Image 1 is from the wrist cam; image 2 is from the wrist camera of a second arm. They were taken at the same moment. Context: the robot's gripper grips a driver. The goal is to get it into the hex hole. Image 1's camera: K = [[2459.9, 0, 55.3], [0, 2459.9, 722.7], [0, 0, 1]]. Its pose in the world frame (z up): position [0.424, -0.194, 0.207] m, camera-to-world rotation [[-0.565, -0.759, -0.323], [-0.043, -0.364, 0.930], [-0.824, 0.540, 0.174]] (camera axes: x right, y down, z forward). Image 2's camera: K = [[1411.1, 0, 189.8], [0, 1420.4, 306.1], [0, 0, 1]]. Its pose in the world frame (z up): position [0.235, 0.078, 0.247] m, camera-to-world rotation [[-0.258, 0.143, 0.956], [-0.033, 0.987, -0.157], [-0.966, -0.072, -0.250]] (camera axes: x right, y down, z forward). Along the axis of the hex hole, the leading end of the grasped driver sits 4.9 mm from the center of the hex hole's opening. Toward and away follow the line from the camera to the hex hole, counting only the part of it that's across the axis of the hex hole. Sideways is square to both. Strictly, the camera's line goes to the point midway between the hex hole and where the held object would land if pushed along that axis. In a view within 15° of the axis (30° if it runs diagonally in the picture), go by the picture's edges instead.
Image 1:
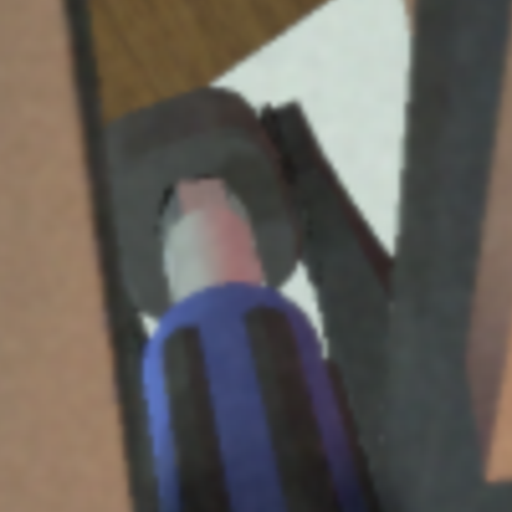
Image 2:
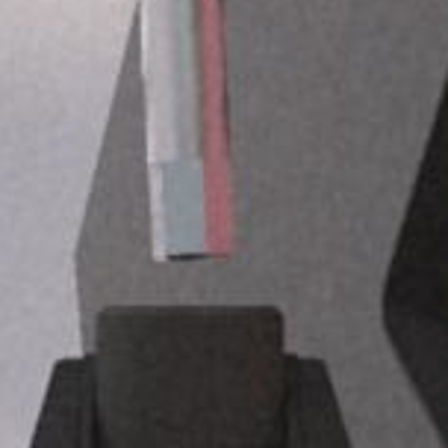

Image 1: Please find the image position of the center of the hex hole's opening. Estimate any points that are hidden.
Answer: (198, 216)
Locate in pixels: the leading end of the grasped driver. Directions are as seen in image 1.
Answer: (202, 215)
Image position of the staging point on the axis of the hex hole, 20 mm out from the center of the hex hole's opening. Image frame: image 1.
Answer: (221, 283)
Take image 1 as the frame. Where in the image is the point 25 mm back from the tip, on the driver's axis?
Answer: (222, 310)
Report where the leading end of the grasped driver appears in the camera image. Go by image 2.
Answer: (193, 260)
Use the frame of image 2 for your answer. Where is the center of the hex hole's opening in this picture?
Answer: (189, 306)
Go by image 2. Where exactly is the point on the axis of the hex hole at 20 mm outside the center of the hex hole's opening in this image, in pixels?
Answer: (189, 111)
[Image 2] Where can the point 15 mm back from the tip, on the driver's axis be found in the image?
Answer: (187, 115)
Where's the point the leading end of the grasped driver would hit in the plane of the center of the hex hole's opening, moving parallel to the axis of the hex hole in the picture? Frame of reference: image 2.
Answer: (193, 307)
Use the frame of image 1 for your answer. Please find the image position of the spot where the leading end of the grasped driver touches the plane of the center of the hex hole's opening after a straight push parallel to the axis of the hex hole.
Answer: (197, 199)
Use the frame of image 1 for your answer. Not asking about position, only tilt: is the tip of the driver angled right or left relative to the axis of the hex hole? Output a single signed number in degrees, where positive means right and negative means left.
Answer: 3
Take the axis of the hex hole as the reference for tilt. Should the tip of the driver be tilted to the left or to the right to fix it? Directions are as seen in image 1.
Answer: The tip should be tilted to the left.
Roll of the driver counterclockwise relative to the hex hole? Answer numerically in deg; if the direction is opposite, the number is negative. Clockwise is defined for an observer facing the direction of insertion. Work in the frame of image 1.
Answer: -12
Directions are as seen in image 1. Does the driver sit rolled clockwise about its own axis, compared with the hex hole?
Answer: yes
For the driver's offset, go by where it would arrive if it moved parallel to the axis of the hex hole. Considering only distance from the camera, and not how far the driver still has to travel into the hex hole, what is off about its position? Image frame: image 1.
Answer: It is too close to the camera
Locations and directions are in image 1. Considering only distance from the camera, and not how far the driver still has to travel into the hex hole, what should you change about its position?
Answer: Move it farther from the camera
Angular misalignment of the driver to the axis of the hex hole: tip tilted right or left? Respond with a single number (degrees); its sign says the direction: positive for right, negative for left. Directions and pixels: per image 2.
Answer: 3
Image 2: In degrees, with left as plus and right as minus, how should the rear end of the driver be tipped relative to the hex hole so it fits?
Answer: -3°
